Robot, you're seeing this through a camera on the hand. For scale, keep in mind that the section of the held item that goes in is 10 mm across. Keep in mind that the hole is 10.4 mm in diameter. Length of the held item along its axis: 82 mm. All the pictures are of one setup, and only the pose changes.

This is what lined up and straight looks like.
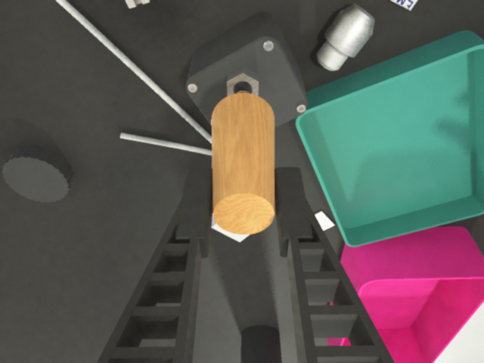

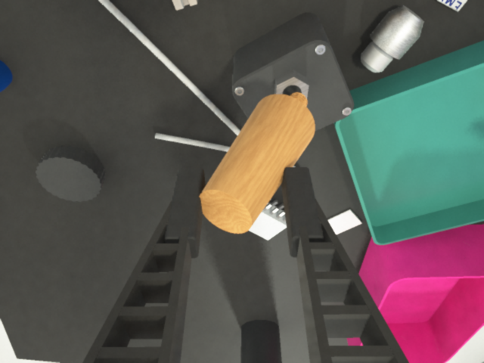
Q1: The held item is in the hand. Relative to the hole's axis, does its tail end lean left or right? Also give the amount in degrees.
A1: 25° left

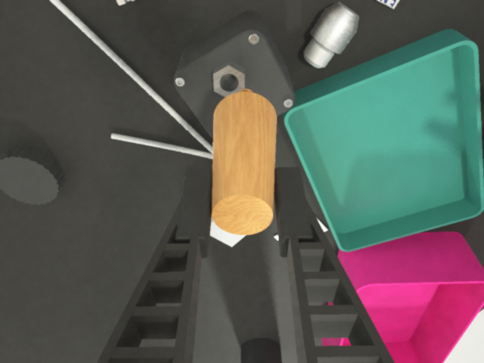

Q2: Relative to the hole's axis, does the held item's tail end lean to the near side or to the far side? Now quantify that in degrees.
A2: 5° to the far side

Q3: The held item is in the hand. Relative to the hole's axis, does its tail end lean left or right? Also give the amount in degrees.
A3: 1° left
